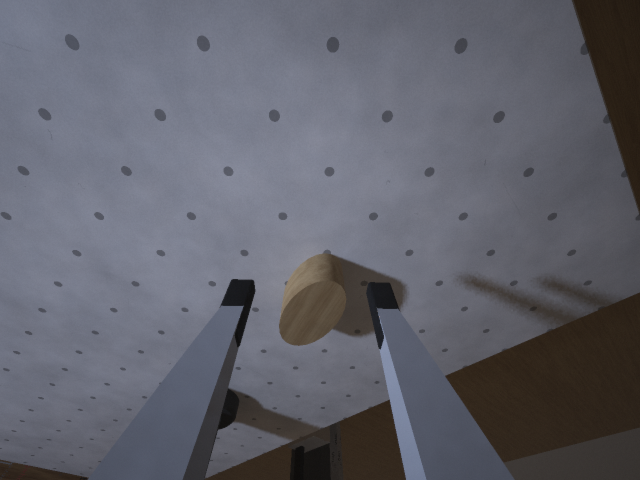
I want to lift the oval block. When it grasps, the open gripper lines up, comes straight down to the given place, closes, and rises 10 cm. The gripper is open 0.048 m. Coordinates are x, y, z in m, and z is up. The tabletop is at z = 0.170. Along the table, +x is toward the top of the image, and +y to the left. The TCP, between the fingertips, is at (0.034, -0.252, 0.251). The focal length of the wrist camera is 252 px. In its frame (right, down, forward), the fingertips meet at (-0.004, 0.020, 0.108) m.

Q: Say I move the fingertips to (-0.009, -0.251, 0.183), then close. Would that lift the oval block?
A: No.

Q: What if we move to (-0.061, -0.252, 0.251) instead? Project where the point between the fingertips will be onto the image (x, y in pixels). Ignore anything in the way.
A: (314, 396)

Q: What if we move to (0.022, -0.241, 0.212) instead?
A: (293, 254)

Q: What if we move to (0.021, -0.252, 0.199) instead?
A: (313, 244)

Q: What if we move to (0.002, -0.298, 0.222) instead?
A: (390, 290)
